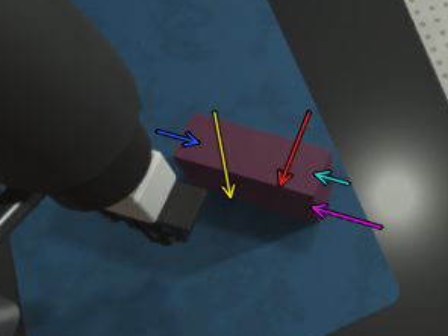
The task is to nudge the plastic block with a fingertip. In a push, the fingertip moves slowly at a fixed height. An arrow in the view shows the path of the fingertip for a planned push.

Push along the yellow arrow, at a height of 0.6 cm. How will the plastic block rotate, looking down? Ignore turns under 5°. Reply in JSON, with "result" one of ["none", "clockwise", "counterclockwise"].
{"result": "counterclockwise"}
